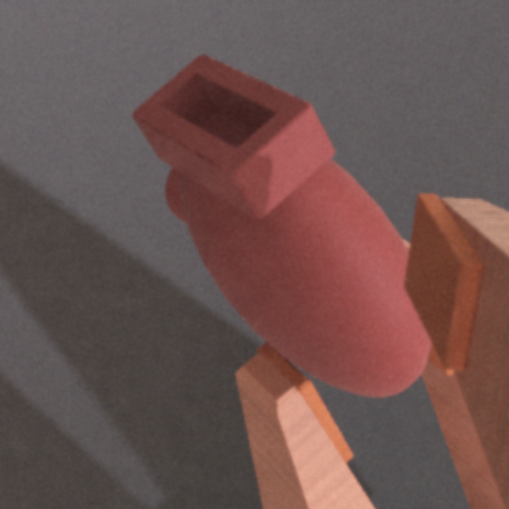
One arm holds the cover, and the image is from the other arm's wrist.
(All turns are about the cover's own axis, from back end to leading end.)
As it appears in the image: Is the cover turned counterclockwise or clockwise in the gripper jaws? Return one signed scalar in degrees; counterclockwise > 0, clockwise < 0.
3.5

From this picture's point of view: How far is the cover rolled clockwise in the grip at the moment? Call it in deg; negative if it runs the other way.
-3.5

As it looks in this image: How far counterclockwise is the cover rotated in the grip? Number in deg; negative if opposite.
3.5
